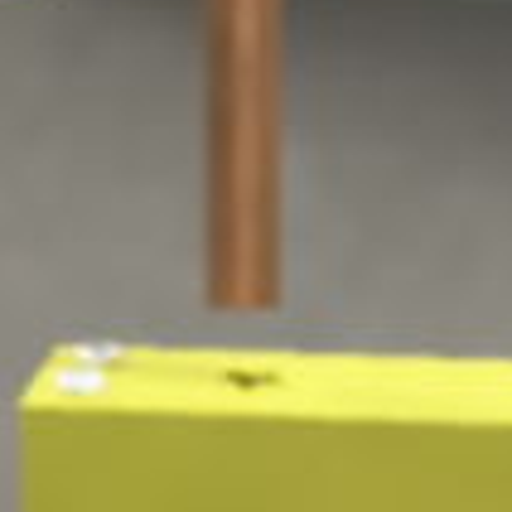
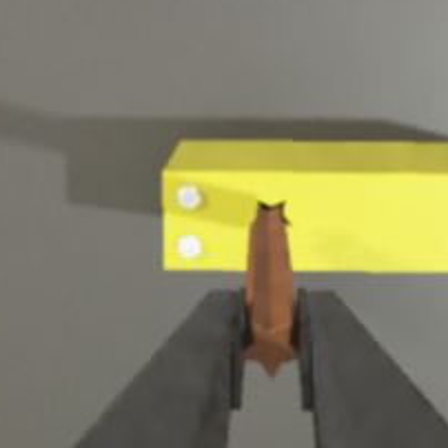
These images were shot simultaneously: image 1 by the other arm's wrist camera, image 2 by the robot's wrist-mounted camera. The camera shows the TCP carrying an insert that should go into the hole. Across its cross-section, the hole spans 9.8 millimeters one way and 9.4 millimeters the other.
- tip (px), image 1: (243, 306)
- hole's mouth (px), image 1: (250, 379)
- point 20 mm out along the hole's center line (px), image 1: (251, 195)
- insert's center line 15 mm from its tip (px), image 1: (243, 166)
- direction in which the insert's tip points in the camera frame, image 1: [0.00, 0.96, 0.29]
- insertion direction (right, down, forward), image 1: [-0.01, 0.95, 0.31]
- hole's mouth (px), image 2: (271, 218)
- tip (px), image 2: (267, 222)
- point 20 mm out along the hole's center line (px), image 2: (273, 240)
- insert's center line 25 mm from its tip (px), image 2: (268, 249)
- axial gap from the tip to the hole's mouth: 7.8 mm
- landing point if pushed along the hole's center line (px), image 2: (267, 214)
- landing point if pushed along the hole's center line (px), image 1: (243, 376)
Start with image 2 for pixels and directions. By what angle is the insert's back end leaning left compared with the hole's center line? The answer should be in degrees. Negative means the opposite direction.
0
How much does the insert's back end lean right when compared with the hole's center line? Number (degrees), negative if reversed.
0
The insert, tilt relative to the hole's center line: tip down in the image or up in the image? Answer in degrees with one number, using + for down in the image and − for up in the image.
1
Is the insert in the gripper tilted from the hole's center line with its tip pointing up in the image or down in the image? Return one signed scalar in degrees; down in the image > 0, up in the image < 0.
1
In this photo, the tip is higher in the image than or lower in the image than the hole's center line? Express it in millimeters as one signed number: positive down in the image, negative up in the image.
-0.9
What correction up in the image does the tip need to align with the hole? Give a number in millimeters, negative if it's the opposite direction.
-0.9
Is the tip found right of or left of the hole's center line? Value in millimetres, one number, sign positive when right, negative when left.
-0.9
